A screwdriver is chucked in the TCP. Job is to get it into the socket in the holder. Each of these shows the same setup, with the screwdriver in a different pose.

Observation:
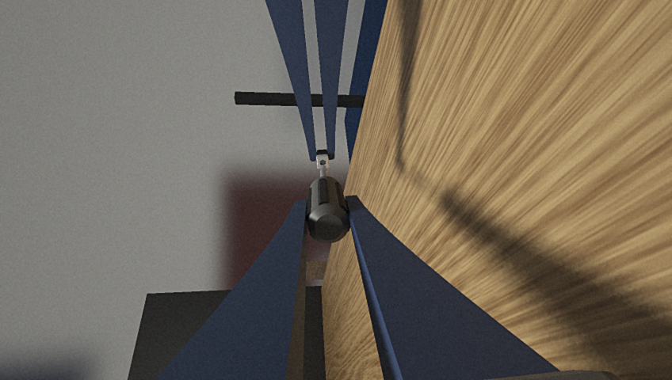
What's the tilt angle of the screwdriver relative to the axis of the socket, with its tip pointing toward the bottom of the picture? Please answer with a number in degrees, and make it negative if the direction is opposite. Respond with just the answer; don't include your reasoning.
0

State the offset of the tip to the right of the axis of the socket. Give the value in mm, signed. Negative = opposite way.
0
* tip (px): (323, 167)
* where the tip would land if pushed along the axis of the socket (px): (322, 162)

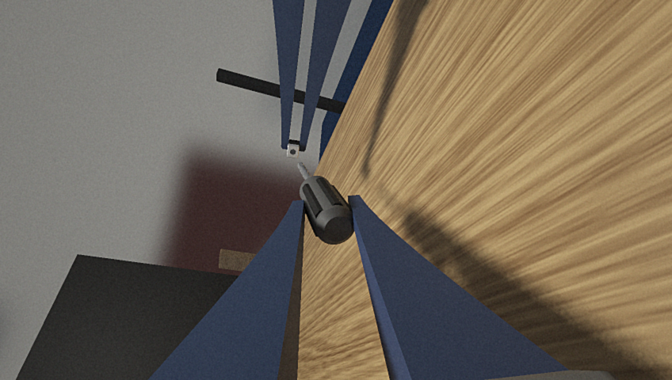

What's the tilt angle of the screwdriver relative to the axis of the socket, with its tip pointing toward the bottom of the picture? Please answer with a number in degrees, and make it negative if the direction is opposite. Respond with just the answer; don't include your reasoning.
-2

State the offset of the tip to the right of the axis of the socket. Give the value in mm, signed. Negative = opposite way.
6
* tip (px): (300, 164)
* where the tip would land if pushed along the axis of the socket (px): (300, 156)

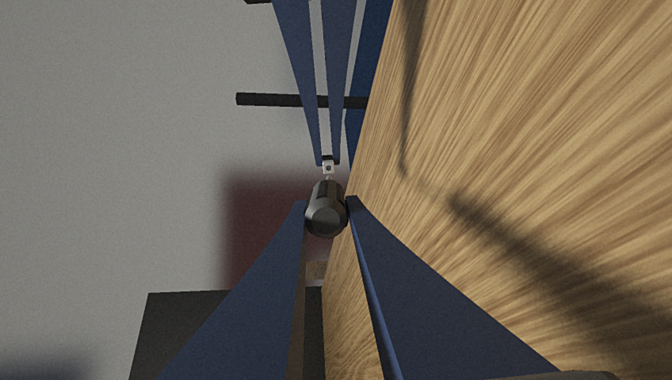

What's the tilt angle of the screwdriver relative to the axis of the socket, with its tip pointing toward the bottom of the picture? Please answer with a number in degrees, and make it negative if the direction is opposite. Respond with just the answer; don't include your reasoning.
6

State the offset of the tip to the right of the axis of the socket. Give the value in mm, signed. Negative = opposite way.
0
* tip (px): (329, 177)
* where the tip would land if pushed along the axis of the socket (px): (328, 169)

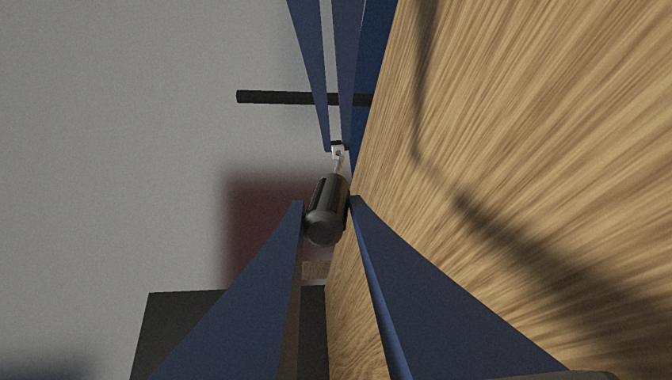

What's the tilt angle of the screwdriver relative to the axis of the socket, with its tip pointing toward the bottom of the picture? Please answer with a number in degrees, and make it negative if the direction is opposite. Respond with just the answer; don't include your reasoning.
-6

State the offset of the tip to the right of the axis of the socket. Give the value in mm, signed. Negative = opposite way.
1
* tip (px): (341, 157)
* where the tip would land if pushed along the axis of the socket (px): (340, 154)

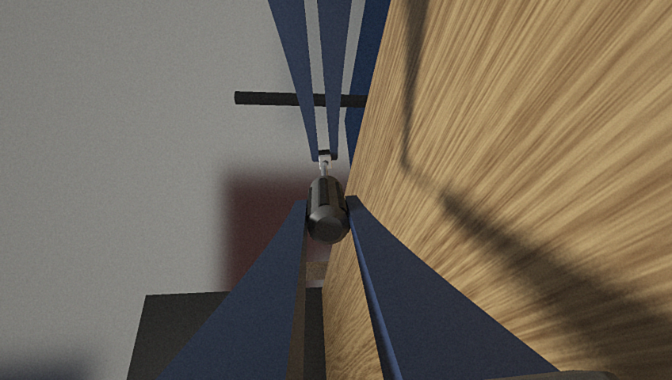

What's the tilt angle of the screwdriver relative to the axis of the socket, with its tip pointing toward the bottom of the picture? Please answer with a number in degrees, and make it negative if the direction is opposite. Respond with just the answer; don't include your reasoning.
-2

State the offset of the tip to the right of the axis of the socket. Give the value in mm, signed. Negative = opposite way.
-1
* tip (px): (324, 164)
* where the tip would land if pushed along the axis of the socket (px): (323, 163)

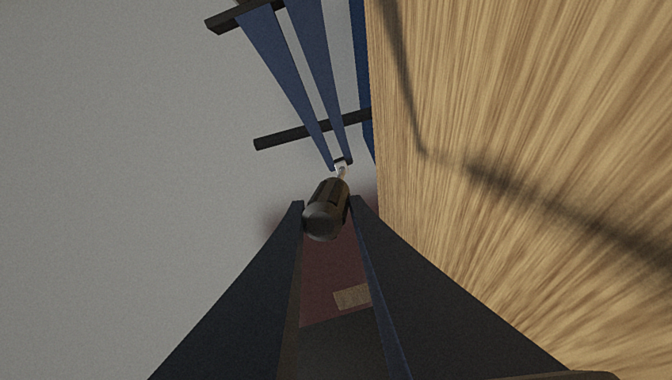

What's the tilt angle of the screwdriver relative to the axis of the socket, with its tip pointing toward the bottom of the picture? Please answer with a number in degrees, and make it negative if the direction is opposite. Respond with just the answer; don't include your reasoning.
-2

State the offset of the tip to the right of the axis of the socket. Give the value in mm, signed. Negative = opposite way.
0
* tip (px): (342, 171)
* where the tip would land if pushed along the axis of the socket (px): (342, 168)

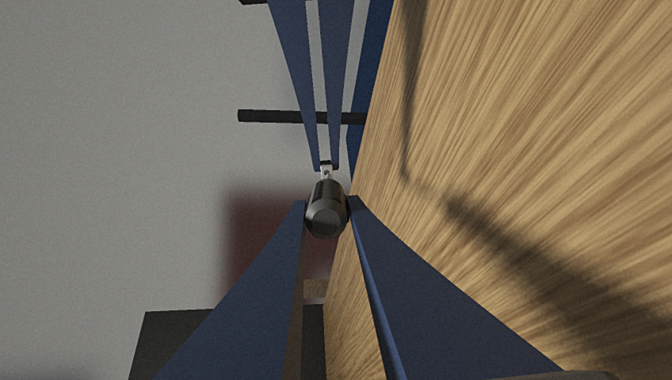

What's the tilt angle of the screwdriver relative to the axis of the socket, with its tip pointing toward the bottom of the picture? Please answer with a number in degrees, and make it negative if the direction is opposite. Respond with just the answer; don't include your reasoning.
2

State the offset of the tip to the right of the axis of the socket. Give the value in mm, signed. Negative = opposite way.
1
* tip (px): (329, 176)
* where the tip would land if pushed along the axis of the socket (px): (328, 173)

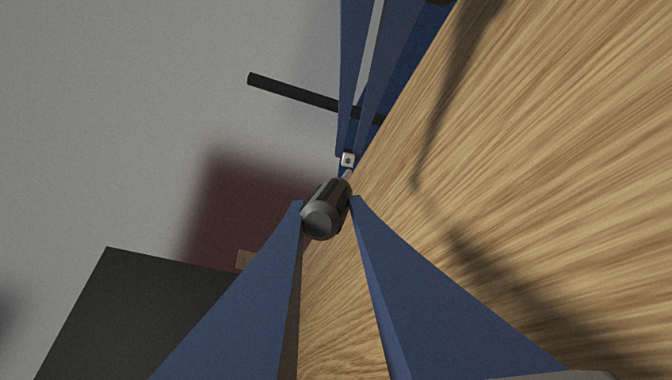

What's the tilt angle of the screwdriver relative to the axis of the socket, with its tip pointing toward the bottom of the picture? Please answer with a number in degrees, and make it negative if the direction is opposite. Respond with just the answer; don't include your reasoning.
2

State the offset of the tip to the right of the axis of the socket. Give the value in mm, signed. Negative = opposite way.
-1
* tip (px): (348, 171)
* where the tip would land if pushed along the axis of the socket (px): (347, 165)
